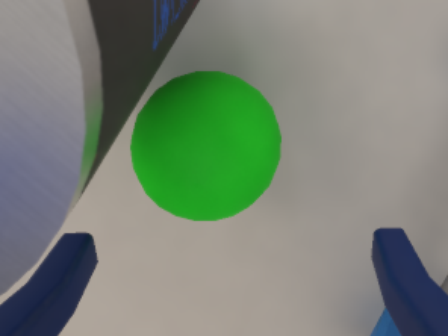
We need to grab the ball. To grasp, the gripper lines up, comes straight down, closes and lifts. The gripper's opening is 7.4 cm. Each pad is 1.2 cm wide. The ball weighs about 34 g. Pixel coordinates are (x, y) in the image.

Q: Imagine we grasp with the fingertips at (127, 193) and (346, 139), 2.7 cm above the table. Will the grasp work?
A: Yes
